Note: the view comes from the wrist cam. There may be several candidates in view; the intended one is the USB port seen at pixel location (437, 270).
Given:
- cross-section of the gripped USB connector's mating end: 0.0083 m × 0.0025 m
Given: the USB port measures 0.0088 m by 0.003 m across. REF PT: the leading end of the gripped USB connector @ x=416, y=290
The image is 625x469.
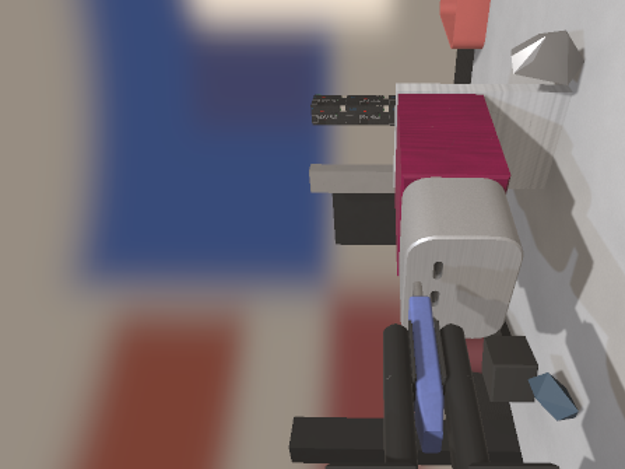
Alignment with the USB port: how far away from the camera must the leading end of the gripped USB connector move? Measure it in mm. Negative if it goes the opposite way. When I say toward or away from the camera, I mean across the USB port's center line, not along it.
3.5

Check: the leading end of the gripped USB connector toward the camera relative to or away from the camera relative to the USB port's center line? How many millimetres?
3.5 mm toward

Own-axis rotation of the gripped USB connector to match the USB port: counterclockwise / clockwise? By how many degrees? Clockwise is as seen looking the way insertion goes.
0°

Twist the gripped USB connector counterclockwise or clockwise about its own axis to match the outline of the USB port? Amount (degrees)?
0°

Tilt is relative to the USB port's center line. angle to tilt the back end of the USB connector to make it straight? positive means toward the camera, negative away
-8°

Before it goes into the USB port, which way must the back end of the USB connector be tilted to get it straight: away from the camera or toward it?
The back end must be tilted 8° away from the camera.

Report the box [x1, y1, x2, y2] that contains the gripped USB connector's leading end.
[412, 280, 421, 300]

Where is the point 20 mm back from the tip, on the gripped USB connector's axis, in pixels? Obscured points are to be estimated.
x=423, y=352

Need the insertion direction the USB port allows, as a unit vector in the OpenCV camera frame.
[0.02, -0.59, 0.81]

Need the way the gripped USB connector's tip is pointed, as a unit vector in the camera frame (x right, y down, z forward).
[0.00, -0.47, 0.88]

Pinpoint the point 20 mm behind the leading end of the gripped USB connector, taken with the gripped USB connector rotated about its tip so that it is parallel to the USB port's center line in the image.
x=421, y=358

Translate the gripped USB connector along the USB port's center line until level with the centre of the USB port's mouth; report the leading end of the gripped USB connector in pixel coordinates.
x=415, y=264

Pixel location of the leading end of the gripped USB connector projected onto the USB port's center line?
x=440, y=296
